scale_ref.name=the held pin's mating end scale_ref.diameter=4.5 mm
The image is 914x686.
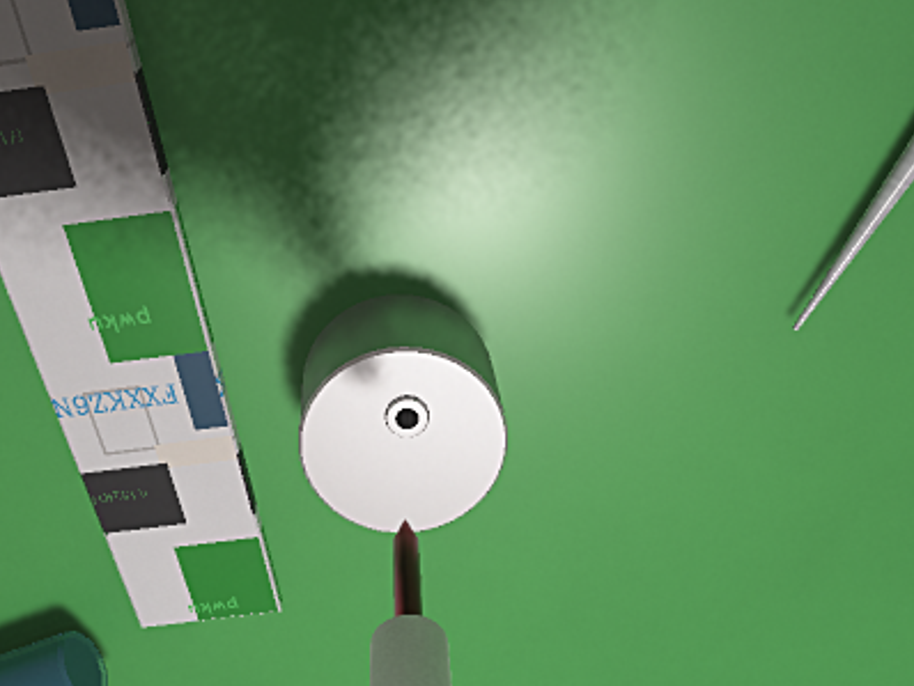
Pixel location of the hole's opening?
(407, 418)

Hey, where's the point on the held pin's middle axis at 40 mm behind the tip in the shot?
(410, 670)

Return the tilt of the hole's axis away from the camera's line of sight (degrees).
28.4°

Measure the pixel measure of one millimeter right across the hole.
4.9

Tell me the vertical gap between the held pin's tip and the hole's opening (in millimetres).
36.0 mm

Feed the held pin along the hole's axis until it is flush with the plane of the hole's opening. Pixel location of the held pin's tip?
(397, 421)

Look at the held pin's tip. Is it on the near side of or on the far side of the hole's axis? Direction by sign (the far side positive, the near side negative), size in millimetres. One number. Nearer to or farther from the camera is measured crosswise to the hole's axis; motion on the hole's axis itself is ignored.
0.4

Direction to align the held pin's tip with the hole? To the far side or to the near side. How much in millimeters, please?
Near side, 0.4 mm

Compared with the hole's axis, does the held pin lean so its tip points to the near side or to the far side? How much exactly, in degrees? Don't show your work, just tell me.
Far side, 2.4°

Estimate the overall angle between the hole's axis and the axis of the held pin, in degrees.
2.7°
